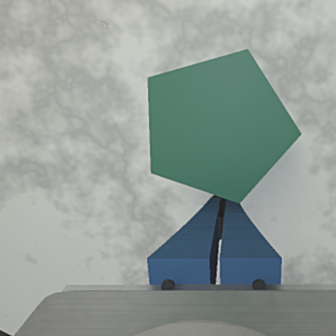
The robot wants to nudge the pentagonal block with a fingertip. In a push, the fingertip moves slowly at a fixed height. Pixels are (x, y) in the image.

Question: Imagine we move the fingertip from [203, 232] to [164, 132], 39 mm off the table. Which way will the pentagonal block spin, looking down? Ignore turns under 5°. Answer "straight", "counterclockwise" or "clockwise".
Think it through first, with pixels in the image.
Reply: In the image, it goes mostly up.
The center of mass is at [220, 118]. Projected to the push's height, it's at [218, 127].
The push's line passes left of the center of mass.
Pushing up, left of the center of mass, turns it clockwise.
Answer: clockwise
